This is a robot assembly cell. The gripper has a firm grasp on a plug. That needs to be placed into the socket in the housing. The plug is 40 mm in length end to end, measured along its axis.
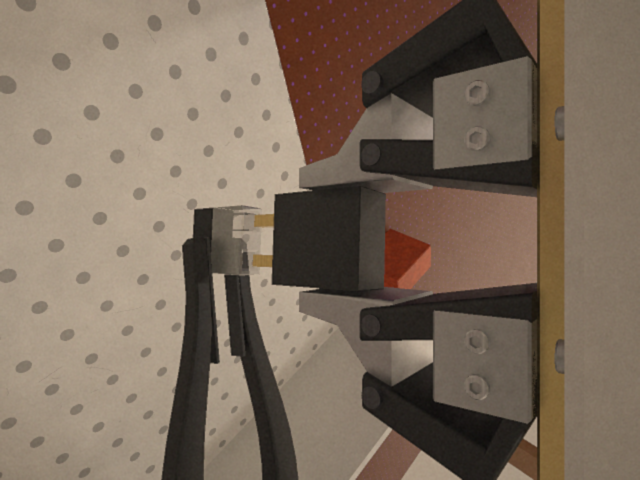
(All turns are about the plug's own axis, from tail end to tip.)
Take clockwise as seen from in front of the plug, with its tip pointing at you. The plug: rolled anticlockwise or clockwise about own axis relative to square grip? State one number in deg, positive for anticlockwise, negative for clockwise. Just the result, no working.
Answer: +3.5

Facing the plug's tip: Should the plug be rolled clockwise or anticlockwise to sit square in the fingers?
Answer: Clockwise

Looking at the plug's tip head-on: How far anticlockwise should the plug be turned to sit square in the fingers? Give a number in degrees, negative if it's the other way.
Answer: -3.5
